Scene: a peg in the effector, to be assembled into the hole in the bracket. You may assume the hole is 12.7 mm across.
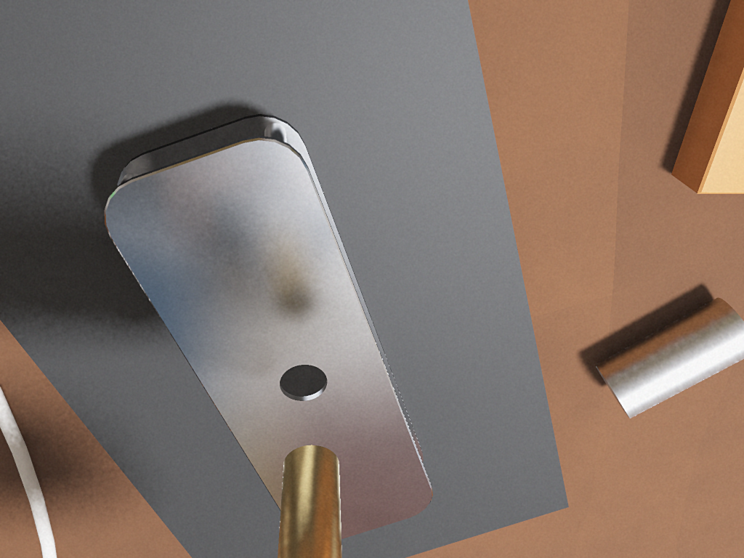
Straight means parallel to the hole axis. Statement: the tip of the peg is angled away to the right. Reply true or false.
true
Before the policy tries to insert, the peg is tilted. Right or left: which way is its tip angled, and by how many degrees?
Right, 4 degrees
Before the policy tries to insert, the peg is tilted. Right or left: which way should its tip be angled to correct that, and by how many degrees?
Left, 4 degrees
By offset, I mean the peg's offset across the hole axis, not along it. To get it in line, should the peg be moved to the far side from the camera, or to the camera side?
To the far side from the camera, 4.3 mm.
